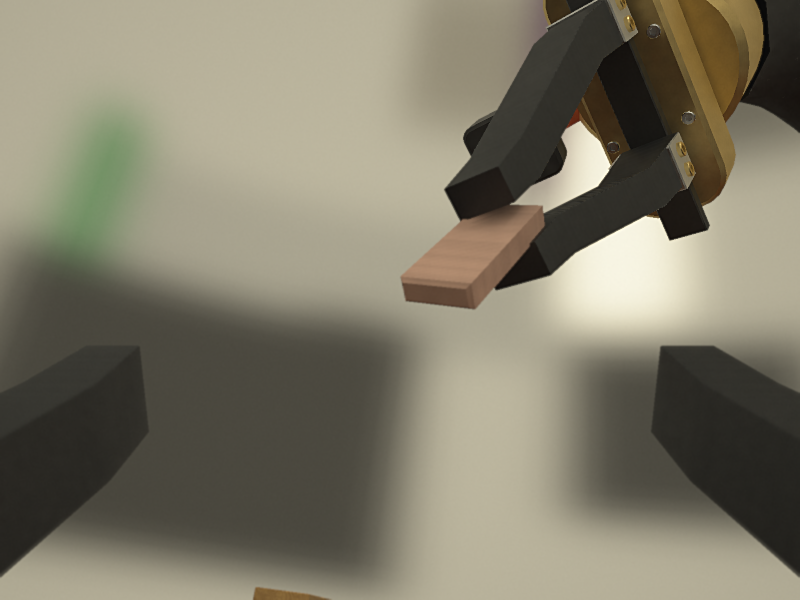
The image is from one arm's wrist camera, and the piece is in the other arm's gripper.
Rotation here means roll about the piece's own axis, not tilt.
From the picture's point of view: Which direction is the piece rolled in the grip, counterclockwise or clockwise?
clockwise
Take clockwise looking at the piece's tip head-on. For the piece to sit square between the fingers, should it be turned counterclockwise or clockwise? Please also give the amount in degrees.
counterclockwise, 21°
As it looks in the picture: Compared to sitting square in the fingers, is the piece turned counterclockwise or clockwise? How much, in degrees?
clockwise, 21°
